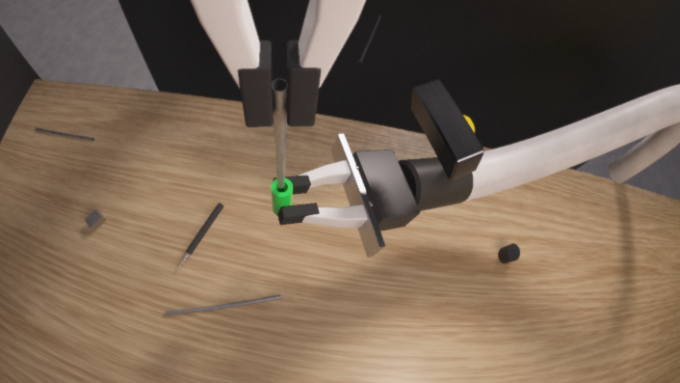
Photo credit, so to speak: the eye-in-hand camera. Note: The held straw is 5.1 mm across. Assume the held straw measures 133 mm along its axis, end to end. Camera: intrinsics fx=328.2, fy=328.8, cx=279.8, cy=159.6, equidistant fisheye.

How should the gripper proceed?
Swing the held straw's rear end 15° away from the viewer, pivoting on its leading end. Then slide it straight in.

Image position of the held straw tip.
(280, 184)

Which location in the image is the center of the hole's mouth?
(281, 187)

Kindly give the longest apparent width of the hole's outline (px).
13

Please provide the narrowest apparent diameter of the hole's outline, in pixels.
11

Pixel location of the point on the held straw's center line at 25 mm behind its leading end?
(280, 175)

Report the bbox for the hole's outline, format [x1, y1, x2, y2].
[275, 181, 288, 192]

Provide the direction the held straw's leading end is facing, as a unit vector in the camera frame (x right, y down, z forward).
[0.01, 0.31, 0.95]

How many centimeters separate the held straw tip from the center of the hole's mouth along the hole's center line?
0.32 cm

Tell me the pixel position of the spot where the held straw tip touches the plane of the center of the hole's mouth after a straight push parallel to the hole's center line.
(280, 187)

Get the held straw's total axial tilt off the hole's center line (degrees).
15
